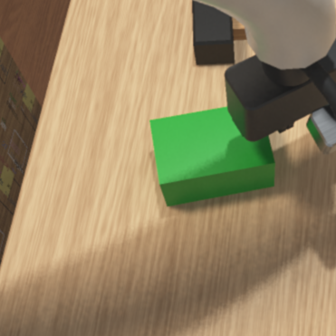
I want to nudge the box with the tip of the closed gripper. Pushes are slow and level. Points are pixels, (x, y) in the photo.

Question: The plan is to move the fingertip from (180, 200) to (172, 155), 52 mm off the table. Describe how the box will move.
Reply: It slides, and turns clockwise by about 25° (seen from above).
